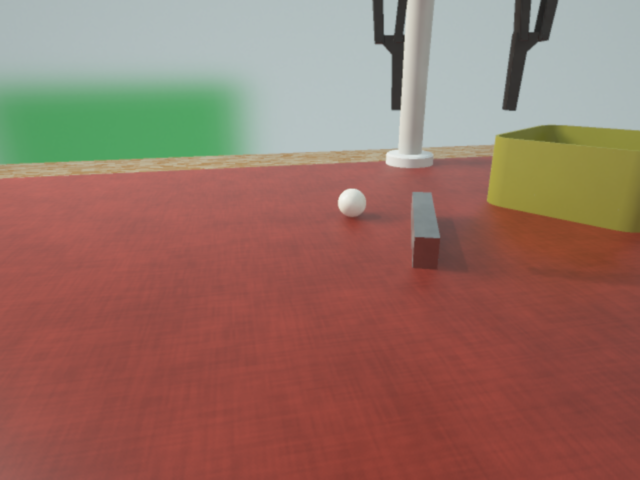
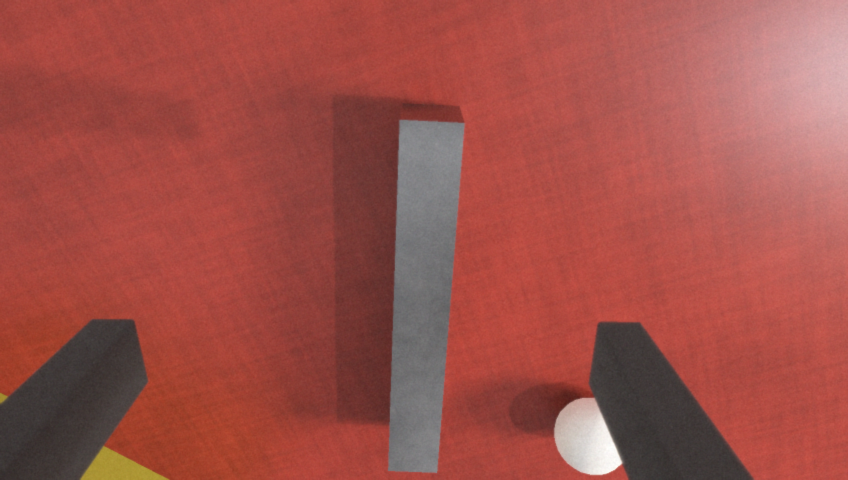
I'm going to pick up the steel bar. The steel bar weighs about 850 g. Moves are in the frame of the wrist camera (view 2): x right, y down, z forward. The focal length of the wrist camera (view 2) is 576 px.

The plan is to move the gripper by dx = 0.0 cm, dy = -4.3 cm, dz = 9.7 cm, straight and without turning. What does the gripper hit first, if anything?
Nothing
